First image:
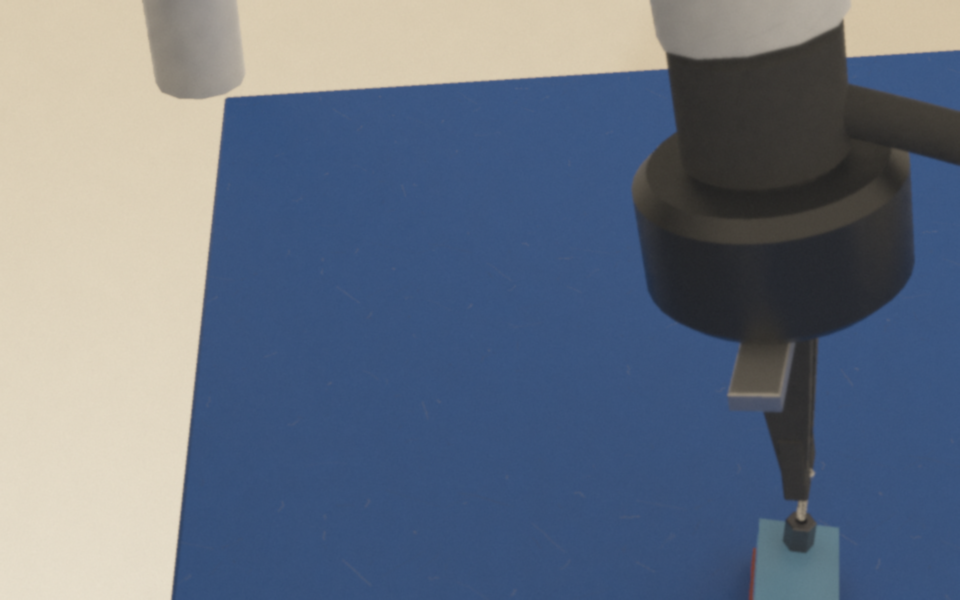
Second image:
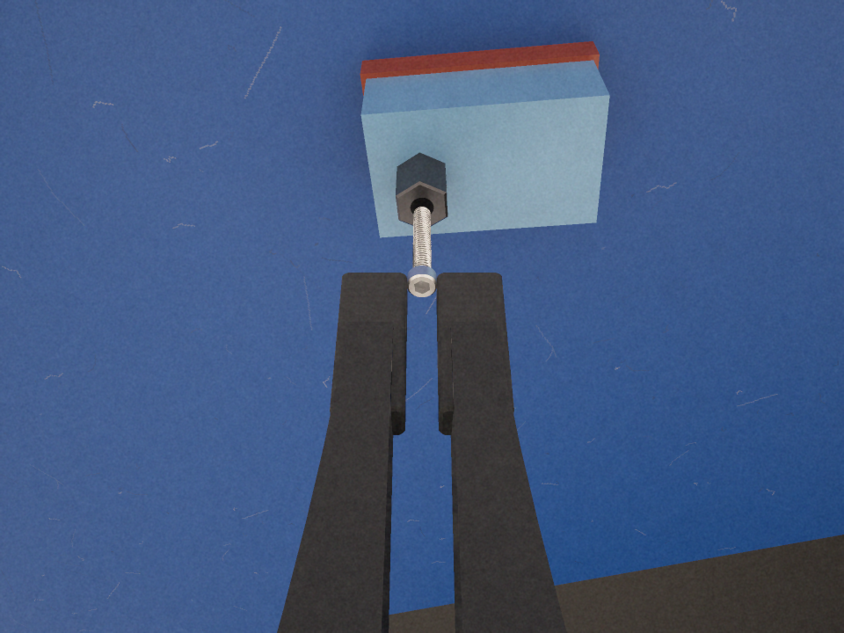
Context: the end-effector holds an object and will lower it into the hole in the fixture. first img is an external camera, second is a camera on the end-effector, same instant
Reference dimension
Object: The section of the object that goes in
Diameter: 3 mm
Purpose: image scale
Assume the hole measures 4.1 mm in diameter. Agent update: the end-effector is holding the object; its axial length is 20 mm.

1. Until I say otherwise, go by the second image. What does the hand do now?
It's lined up and straight, so slide it straight in.
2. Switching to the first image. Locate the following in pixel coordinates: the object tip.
(800, 517)
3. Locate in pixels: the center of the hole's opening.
(801, 520)
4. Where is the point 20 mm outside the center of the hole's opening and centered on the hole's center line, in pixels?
(807, 474)
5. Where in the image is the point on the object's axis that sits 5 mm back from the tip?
(802, 506)
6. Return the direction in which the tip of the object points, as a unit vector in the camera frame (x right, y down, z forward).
[0.02, 0.82, 0.58]
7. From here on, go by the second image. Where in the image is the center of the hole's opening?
(422, 207)
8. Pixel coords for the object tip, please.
(422, 213)
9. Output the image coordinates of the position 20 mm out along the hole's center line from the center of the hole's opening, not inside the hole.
(422, 280)
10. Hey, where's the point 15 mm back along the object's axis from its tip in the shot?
(421, 266)
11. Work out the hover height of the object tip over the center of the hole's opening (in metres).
0.001
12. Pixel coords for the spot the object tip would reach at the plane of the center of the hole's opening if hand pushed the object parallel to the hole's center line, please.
(422, 209)
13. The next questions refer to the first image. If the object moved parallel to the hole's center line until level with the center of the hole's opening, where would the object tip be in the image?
(800, 520)
